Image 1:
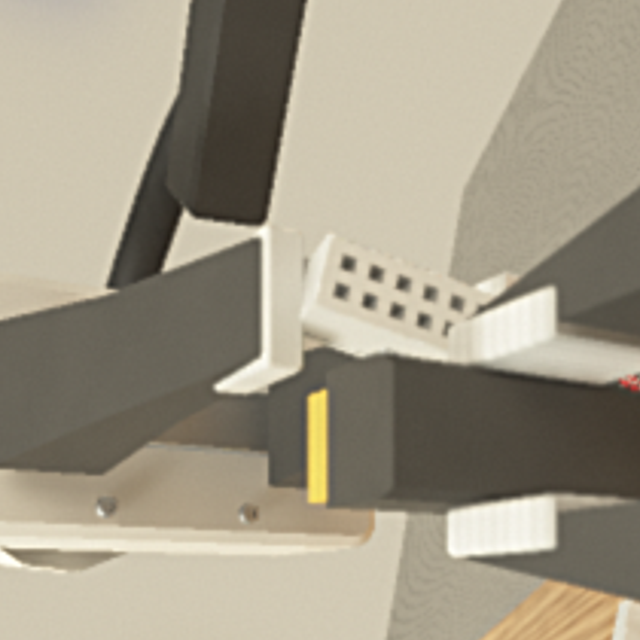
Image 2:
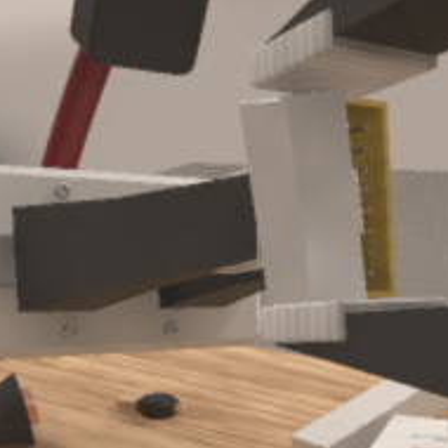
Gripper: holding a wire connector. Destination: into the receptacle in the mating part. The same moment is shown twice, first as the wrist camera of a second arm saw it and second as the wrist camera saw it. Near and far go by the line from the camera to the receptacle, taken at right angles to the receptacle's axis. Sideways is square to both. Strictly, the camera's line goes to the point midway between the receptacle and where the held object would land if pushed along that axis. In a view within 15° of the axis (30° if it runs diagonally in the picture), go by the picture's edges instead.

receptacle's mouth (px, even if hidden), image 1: (439, 460)
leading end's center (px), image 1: (441, 312)
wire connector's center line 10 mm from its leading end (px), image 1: (420, 328)
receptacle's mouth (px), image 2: (364, 198)
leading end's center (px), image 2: (279, 203)
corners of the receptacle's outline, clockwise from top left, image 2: (336, 101), (382, 107), (390, 291), (344, 292)
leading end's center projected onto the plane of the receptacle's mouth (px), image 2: (268, 206)
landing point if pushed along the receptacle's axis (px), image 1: (454, 306)
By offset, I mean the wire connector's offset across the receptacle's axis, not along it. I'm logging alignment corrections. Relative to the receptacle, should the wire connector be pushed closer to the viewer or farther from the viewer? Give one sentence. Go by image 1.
It should be pushed closer to the viewer.
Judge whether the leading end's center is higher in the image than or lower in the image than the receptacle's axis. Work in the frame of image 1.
higher
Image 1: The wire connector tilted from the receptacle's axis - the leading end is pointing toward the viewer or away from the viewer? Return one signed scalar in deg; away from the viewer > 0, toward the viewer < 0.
-10.6
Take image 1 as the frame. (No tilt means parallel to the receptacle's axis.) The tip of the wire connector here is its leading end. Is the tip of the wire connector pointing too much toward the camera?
Yes
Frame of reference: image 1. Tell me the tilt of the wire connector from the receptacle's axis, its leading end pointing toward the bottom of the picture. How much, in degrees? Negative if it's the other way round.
-4.4
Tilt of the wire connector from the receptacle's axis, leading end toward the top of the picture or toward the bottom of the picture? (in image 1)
up
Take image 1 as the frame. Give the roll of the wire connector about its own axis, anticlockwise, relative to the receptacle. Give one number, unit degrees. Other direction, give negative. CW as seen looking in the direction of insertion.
13.5
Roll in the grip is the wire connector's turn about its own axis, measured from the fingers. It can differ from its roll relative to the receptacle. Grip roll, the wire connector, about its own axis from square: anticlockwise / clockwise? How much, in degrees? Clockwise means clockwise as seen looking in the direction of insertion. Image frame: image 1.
anticlockwise, 13.5 degrees
